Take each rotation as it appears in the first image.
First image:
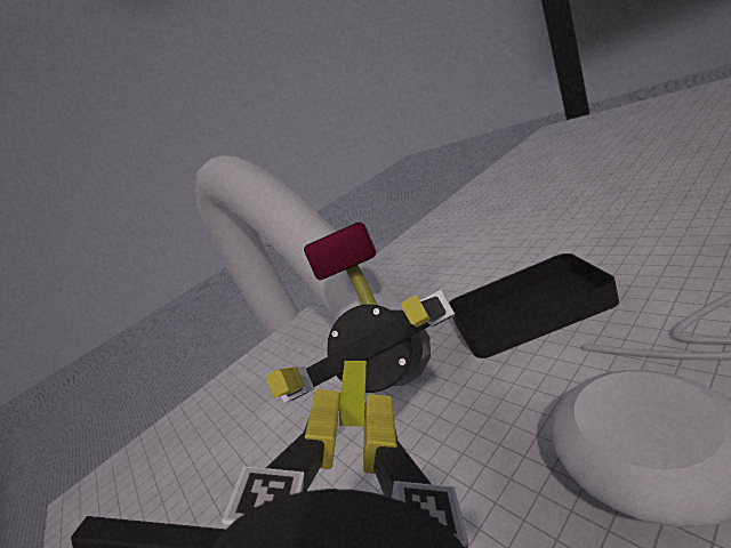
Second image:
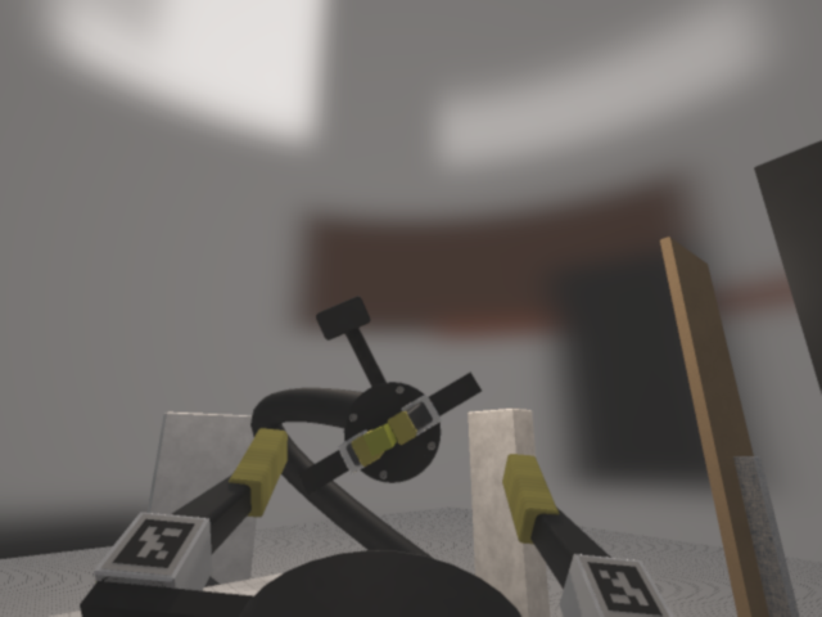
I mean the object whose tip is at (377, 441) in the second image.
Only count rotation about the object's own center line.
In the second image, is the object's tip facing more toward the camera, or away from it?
Toward
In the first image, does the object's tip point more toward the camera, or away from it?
Away
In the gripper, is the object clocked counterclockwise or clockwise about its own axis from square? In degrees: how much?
6° counterclockwise
